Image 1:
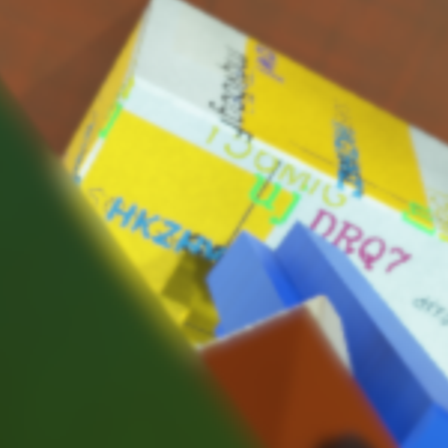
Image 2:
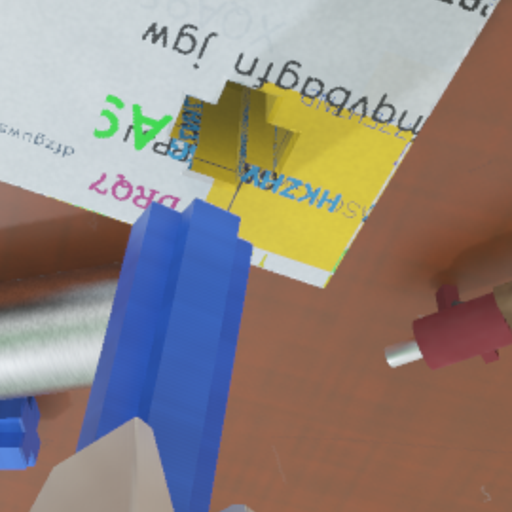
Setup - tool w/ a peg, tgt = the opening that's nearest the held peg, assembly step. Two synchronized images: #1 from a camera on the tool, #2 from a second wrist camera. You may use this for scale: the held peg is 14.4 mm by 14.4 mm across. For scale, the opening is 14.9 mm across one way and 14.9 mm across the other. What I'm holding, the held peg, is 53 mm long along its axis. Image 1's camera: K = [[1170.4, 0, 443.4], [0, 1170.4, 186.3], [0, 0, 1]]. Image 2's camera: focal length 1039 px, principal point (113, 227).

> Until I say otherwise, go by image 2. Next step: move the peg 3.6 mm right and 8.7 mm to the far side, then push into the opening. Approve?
Not yet. That move goes the wrong way. Swing the peg's rear end 4 degrees right and 17 degrees to the near side, pivoting on its tip. Turn it 8 degrees counterclockwise, as seen from its rear end. Move the peg 3.6 mm right and 8.7 mm to the near side. Then guide it straight in.

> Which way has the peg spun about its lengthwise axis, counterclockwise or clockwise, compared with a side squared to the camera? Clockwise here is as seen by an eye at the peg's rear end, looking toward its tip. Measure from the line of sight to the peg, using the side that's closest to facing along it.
clockwise
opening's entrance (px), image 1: (231, 302)
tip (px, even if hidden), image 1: (279, 289)
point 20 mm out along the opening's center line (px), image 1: (224, 409)
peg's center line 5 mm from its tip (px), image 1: (287, 302)
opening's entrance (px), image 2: (230, 136)
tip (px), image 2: (193, 231)
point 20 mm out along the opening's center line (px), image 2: (222, 229)
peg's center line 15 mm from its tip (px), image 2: (172, 330)
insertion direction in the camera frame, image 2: [0.13, -0.61, 0.78]
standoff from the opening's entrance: 9.7 mm
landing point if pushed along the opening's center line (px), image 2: (198, 188)
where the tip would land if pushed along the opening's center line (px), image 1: (279, 244)

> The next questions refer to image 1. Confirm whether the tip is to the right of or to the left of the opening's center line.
right
